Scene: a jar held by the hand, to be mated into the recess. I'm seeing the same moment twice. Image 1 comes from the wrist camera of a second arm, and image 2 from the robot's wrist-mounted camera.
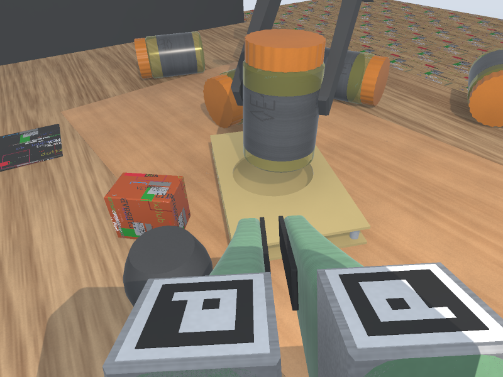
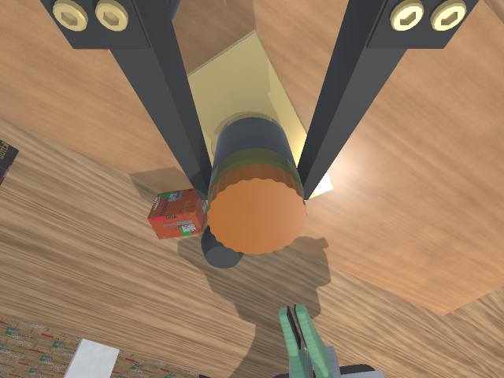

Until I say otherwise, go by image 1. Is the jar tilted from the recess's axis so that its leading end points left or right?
Left
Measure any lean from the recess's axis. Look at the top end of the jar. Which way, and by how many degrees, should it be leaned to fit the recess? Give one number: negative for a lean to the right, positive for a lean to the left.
+2.2°
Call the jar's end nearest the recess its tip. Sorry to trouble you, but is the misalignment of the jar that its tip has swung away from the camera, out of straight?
No
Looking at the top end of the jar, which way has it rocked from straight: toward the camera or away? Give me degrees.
Away from the camera, 1.7°
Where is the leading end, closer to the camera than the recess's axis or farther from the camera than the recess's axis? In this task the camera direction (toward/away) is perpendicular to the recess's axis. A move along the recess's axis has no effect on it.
Farther
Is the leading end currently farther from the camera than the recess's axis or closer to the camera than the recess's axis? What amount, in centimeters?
0.57 cm farther
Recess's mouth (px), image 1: [272, 171]
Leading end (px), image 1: [278, 155]
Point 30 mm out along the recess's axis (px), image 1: [272, 131]
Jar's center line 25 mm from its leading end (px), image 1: [280, 120]
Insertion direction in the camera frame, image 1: [0.04, 0.80, 0.60]
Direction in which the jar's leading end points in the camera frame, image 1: [0.00, 0.82, 0.58]
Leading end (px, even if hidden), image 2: [252, 146]
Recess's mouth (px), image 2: [249, 148]
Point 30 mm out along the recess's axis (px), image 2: [249, 171]
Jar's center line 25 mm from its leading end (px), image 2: [253, 164]
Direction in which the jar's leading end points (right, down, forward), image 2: [-0.03, -0.57, 0.82]
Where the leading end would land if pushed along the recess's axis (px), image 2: [252, 139]
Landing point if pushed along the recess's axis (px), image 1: [278, 166]
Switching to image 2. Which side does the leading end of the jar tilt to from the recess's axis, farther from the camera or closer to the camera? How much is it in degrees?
2.2° farther
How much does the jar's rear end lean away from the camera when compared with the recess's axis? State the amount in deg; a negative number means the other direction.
-2.2
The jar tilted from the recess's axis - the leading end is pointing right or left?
Left
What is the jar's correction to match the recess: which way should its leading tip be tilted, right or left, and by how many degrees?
Right, 1.7 degrees
